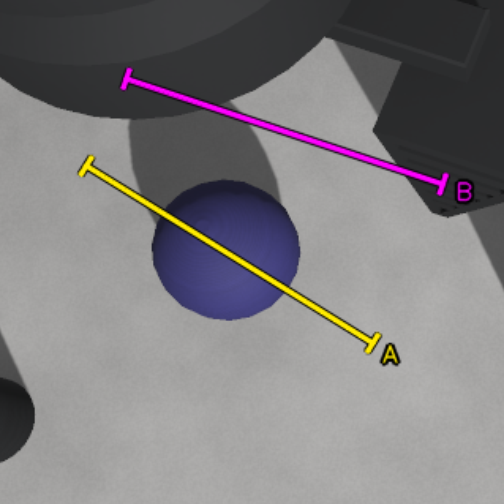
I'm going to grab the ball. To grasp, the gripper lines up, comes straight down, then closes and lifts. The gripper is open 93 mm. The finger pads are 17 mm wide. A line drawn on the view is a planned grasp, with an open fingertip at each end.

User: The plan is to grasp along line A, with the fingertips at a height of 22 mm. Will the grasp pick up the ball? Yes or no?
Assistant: Yes
